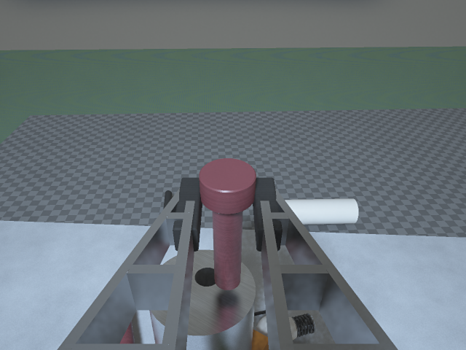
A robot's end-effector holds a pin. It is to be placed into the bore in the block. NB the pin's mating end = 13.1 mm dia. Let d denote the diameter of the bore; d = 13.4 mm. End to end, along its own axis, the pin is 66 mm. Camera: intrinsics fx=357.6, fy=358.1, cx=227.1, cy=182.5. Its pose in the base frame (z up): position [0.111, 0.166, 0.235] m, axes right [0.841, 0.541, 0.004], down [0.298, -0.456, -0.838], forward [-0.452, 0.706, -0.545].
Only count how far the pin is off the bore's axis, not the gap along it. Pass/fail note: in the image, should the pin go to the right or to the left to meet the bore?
To the left
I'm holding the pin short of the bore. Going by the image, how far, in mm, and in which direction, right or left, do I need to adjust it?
10.6 mm, left
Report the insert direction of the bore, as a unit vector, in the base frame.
[0.00, 0.00, -1.00]
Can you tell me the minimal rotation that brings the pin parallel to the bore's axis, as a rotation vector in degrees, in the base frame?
[-4, -2, 0]
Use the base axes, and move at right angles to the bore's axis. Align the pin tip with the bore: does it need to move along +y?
Yes
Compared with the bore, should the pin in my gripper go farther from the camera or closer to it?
It should go farther from the camera.
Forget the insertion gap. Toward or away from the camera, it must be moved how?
Away from the camera
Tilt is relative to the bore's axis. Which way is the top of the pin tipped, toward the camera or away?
toward
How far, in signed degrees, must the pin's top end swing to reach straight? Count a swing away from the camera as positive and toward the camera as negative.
+5°
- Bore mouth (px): (207, 276)
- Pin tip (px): (227, 279)
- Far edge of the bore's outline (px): (207, 267)
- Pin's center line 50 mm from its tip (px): (227, 204)
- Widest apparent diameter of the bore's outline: 25 px
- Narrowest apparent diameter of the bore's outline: 19 px
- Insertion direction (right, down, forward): [0.00, 0.84, 0.55]
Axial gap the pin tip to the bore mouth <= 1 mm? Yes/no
No
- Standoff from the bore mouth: 7.3 mm
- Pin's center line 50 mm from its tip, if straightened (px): (228, 198)
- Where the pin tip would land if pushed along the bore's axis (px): (227, 289)
